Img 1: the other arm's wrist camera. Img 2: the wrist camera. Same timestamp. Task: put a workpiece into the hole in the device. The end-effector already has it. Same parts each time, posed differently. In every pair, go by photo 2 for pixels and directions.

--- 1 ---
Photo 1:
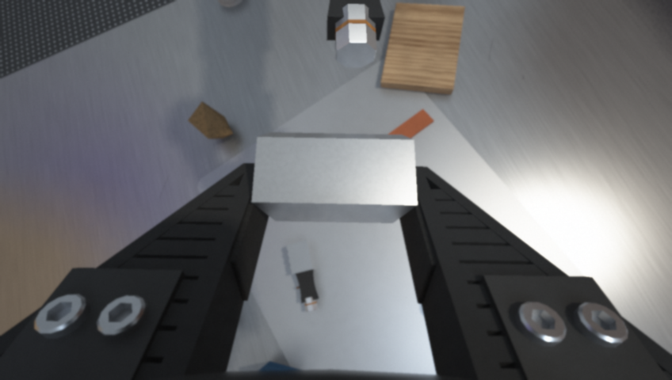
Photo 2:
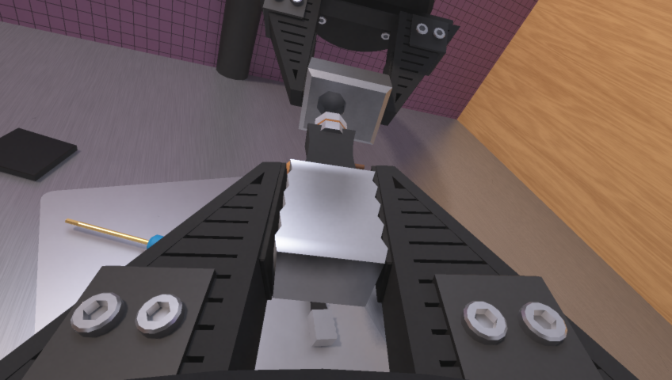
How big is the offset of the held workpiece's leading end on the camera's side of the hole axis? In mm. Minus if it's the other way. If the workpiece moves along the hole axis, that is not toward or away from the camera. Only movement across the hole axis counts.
3.5

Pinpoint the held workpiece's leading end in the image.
(330, 126)

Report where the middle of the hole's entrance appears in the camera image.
(331, 105)

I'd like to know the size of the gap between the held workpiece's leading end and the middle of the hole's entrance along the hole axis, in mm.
24.4

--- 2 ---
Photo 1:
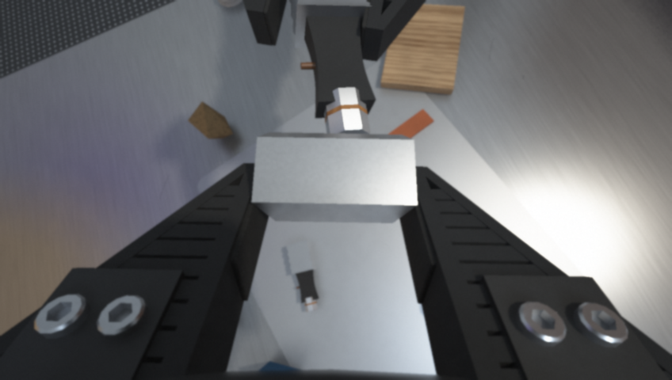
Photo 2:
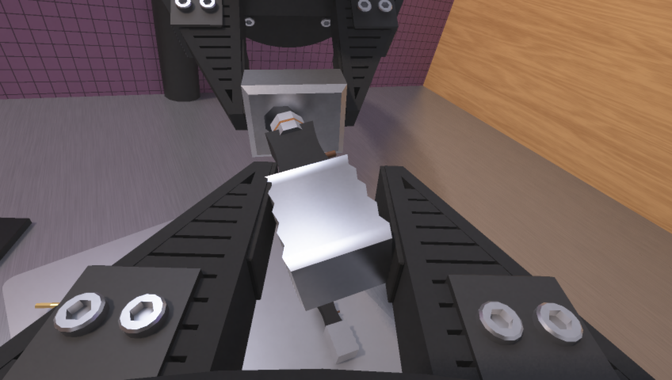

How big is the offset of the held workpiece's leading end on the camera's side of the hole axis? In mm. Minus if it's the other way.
0.2

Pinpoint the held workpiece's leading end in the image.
(287, 125)

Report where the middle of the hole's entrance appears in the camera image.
(281, 122)

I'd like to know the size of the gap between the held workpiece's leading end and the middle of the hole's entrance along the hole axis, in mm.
3.1

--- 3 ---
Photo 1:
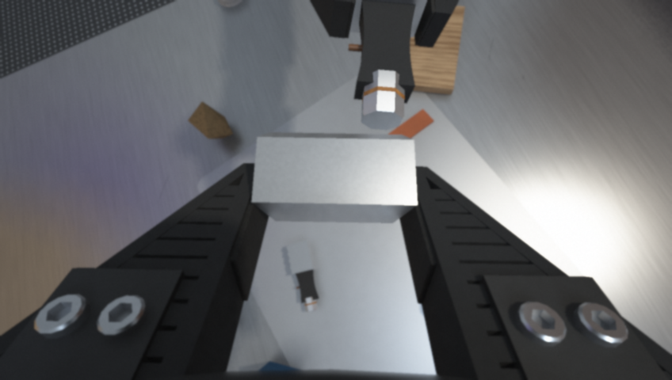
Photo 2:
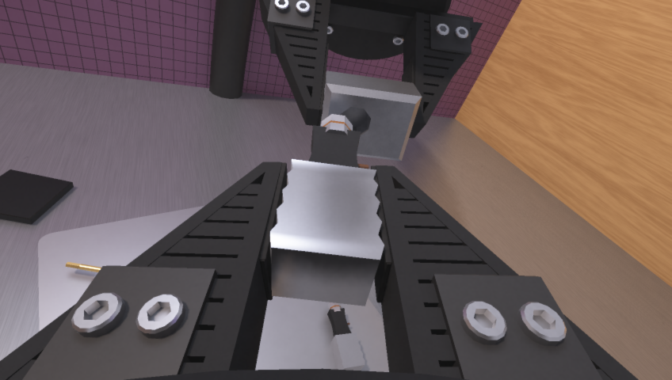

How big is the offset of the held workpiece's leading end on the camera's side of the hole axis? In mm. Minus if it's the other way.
2.2

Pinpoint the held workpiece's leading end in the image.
(336, 128)

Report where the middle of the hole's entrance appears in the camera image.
(354, 122)

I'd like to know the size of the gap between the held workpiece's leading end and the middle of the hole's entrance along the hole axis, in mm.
7.7

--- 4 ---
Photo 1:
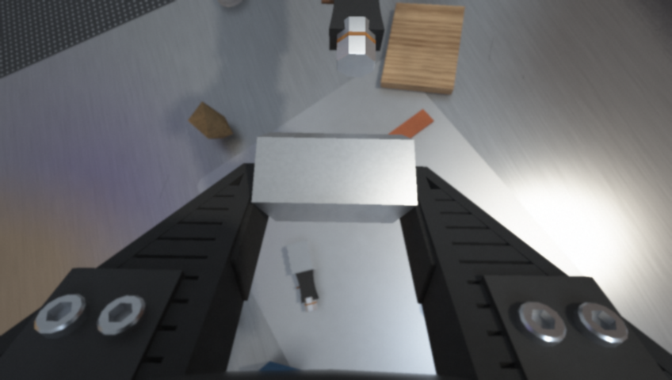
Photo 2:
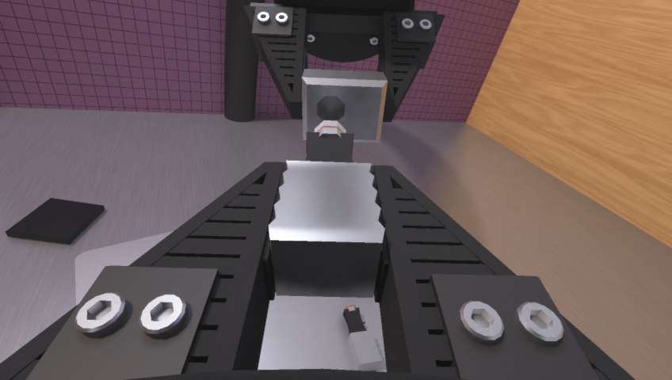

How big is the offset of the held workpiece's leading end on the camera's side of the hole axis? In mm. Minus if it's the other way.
-0.1

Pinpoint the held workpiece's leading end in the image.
(330, 134)

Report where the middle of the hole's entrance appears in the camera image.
(330, 109)

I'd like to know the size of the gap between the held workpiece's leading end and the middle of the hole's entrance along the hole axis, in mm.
24.1
